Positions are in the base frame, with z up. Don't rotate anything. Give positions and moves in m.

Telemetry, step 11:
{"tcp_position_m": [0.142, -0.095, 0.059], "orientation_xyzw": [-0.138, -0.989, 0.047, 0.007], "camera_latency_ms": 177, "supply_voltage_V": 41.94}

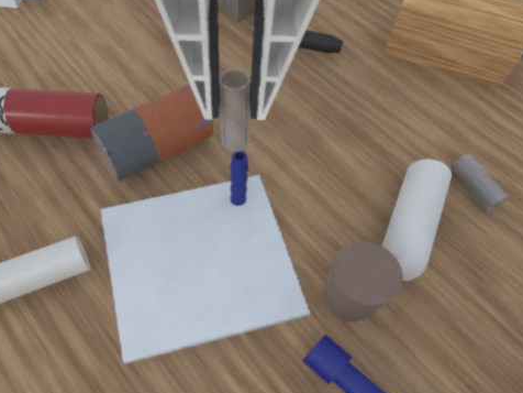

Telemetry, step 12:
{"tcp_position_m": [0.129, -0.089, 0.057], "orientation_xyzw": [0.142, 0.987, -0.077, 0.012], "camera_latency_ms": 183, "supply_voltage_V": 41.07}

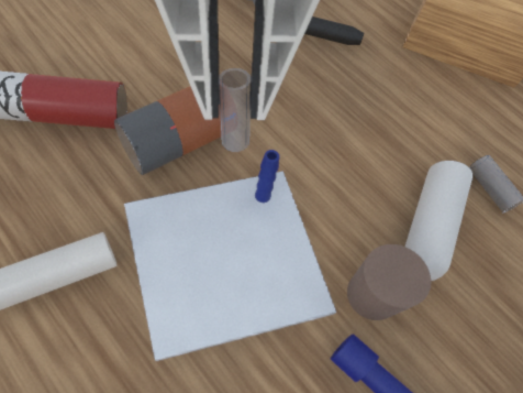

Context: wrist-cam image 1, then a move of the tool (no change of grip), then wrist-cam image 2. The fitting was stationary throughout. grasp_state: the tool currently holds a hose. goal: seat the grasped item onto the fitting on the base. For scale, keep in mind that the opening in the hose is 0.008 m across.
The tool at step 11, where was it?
[0.142, -0.095, 0.059]
